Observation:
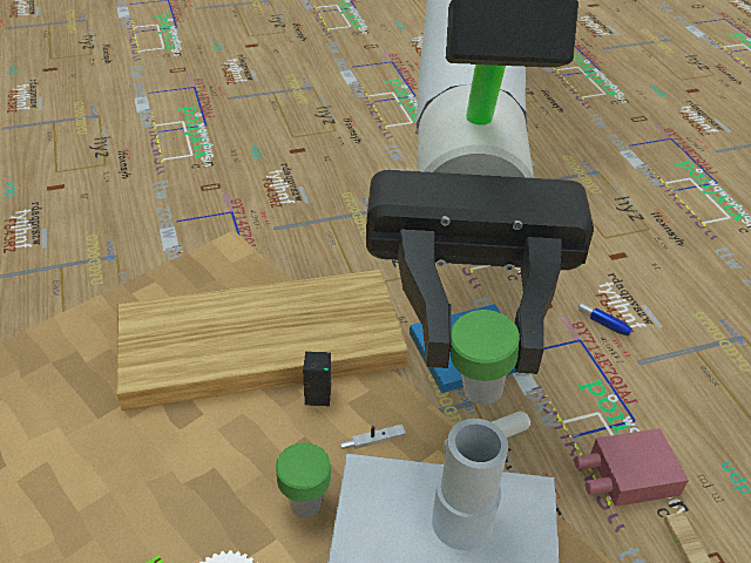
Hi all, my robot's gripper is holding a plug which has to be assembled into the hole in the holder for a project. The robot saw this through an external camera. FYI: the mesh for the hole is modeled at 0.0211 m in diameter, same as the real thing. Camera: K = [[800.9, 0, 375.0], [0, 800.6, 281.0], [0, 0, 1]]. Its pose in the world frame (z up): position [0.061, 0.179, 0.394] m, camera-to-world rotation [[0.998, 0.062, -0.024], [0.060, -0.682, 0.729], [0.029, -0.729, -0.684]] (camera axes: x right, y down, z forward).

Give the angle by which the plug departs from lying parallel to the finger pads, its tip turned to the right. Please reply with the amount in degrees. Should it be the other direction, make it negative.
6
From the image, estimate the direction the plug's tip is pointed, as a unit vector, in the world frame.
[0.11, 0.06, -0.99]
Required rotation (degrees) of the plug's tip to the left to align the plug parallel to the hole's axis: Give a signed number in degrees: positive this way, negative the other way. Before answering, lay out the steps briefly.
Tip at (483,388)
30 mm back along its center line: (484,346)
If it were straight, that would be at (491,343)
The difference has a component of 7.0 px to the left
At about 2.4 px/mm, that's 7.0 / 2.4 = 2.9 mm
Its top leans asin(2.9 / 30) = 6° that way, so its tip points to the right
So: 6
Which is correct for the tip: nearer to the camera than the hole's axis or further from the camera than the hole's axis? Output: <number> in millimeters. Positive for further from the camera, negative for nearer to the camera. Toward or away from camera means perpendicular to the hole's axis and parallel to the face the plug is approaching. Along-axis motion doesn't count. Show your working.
Tip at (483,388), hole at (478,442)
Gap along the axis ≈ 24.7 mm
Pushed straight in, it lands at (476,422)
Its miss has a component of 19.8 px further from the camera
Scale that way ≈ 1.74 px/mm
Offset = 19.8 / 1.74 = 11.4 mm
So: 11.4
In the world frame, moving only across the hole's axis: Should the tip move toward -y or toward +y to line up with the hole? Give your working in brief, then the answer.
Move to the right ≈ 2.3 mm, along [0.98, -0.19, 0.00]
Move further from the camera ≈ -11.4 mm, along [0.19, 0.98, 0.00]
y: 2.3 × -0.19 + -11.4 × 0.98 = -11.6 mm
So: -y
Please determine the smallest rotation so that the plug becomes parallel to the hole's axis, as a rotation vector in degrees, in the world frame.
[-4, 6, 0]
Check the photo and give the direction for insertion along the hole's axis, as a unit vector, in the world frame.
[0.00, 0.00, -1.00]
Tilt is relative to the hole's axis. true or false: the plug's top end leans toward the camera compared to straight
true
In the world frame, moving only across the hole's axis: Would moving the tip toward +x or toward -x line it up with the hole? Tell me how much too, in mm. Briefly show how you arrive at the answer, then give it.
Move to the right ≈ 2.3 mm, along [0.98, -0.19, 0.00]
Move further from the camera ≈ -11.4 mm, along [0.19, 0.98, 0.00]
x: 2.3 × 0.98 + -11.4 × 0.19 = 0.1 mm
So: 0.1 mm +x
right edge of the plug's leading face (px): (502,391)
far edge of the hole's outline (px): (481,424)
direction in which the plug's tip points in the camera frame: [0.09, 0.69, 0.72]
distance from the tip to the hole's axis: 11.6 mm
